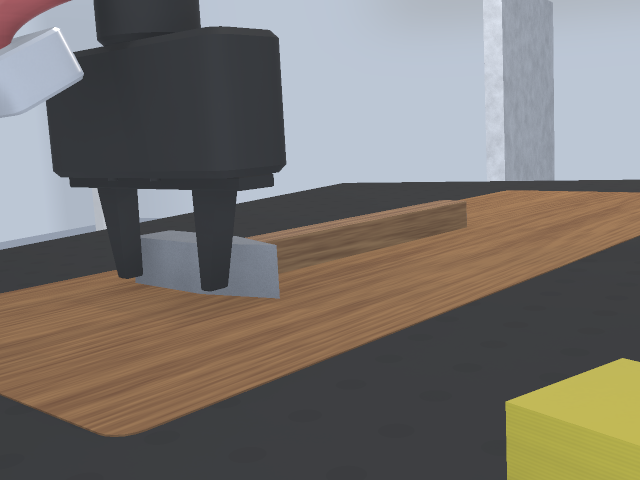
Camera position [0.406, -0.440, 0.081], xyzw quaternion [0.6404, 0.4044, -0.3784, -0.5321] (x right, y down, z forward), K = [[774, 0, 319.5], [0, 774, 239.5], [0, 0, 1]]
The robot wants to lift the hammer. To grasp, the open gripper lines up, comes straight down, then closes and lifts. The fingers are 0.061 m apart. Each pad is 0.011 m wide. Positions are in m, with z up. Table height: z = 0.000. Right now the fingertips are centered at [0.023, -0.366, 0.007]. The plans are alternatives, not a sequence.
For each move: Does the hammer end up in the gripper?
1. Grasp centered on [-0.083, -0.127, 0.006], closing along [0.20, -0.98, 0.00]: No.
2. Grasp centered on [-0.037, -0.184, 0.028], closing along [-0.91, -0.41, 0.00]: No.
